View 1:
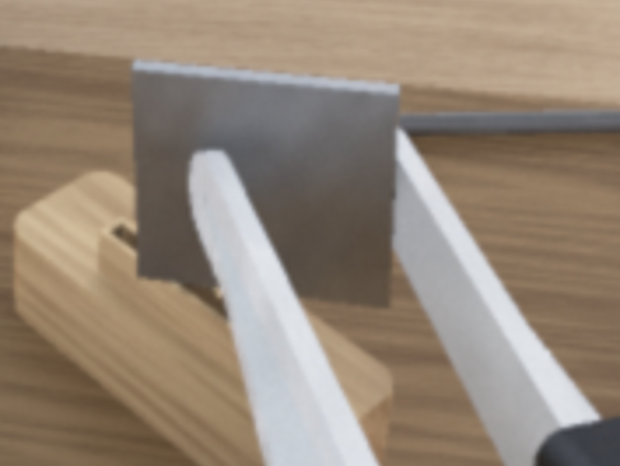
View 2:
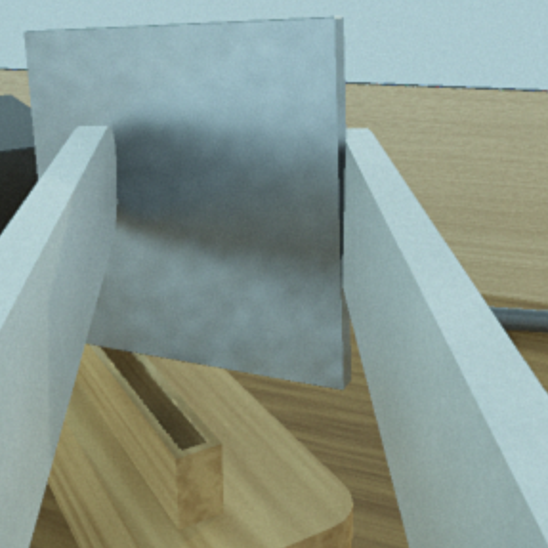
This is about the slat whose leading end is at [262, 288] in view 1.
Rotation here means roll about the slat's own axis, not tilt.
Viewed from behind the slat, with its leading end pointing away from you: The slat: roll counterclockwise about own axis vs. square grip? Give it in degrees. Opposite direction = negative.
-28
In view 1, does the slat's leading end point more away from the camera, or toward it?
Away
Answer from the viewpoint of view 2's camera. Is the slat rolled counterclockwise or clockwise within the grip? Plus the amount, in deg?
28 degrees clockwise
